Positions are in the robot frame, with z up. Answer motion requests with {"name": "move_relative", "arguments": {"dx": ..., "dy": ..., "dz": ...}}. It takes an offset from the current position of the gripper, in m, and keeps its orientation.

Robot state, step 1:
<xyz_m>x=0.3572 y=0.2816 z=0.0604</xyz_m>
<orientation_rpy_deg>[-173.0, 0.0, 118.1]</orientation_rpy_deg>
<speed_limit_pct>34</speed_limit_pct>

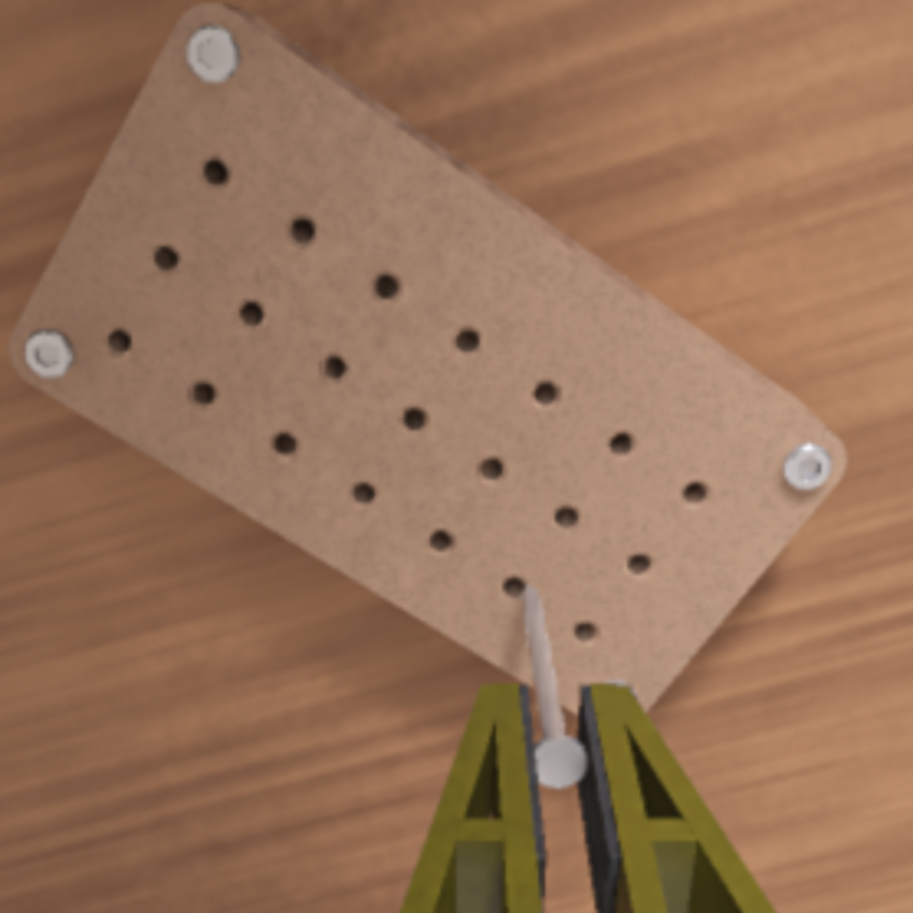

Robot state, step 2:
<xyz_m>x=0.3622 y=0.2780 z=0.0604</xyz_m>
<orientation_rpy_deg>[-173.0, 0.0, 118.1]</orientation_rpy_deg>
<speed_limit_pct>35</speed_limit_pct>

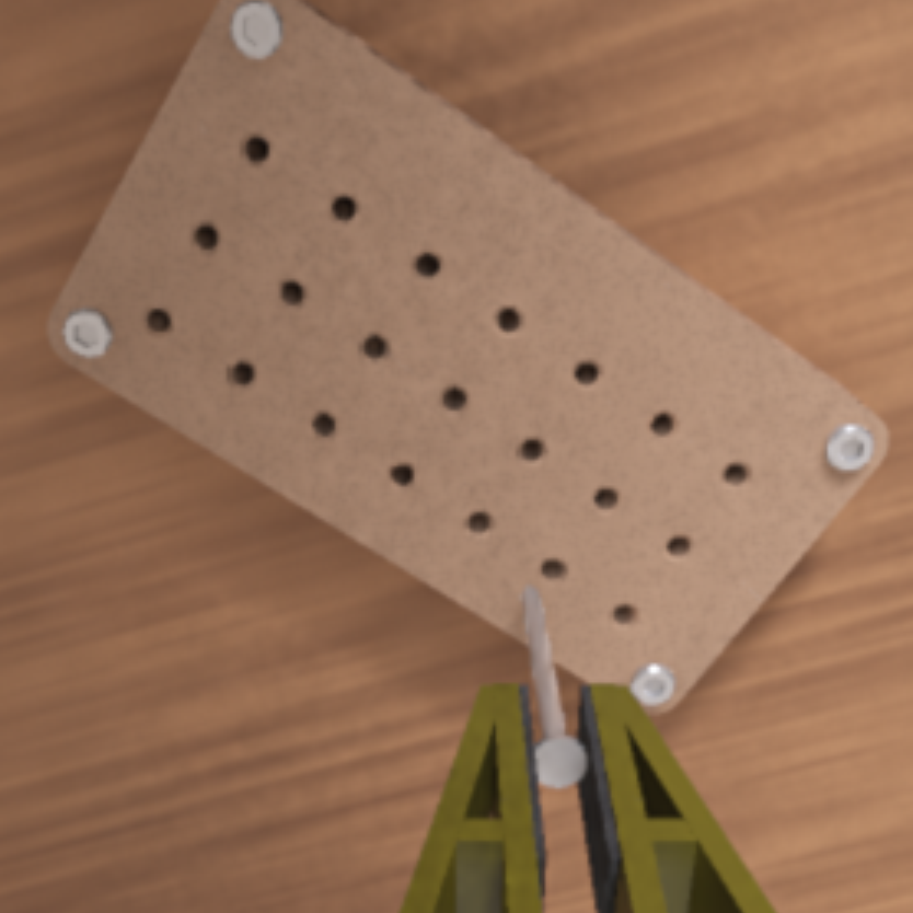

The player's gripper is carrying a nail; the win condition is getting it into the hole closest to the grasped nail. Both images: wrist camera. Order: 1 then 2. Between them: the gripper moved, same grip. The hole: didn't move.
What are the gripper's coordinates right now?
x=0.3622 y=0.2780 z=0.0604
